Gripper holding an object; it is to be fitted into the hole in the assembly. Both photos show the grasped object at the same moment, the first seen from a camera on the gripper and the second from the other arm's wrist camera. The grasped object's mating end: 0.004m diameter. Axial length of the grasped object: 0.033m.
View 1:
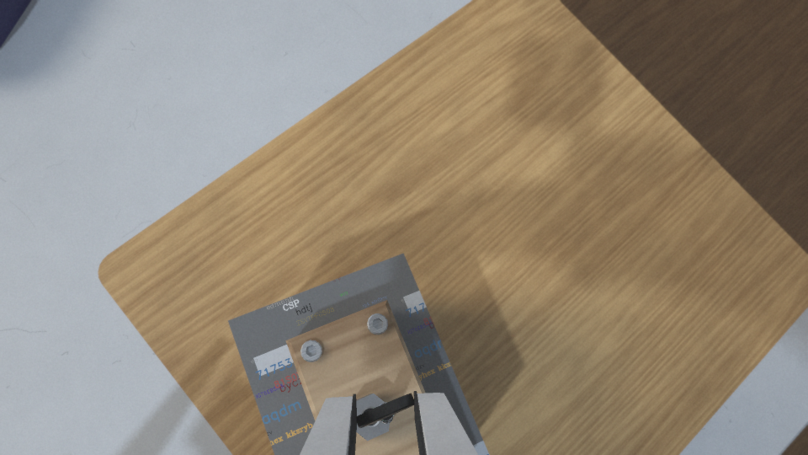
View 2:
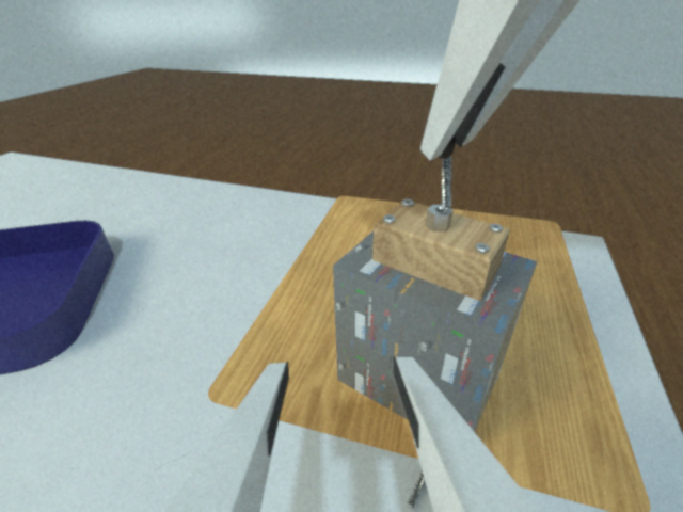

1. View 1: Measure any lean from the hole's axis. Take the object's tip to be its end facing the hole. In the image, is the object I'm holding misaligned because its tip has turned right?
Yes
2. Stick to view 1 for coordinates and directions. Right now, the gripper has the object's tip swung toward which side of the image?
Right
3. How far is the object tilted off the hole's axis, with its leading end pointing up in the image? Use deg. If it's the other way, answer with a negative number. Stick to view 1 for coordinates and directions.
-3.6
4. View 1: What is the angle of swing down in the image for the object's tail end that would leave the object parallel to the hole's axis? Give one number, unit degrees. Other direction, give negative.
3.6
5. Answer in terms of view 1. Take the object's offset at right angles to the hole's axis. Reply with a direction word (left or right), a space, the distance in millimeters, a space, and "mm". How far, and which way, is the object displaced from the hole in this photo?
right 3.8 mm
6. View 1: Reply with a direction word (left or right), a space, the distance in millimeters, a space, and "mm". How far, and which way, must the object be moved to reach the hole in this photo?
left 3.8 mm
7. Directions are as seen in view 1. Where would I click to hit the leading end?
(385, 415)
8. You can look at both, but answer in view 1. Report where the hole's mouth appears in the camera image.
(370, 416)
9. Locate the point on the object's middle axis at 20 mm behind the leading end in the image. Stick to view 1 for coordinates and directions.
(385, 412)
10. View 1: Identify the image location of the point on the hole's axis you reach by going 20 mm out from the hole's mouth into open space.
(378, 419)
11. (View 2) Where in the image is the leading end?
(446, 206)
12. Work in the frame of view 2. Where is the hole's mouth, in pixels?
(440, 209)
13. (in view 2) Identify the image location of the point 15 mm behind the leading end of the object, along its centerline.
(446, 176)
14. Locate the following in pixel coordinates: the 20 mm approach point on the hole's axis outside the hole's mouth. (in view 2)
(446, 168)
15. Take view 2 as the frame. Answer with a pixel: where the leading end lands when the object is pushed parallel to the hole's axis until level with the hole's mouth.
(446, 207)
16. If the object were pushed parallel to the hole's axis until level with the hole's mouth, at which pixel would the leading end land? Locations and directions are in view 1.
(385, 415)
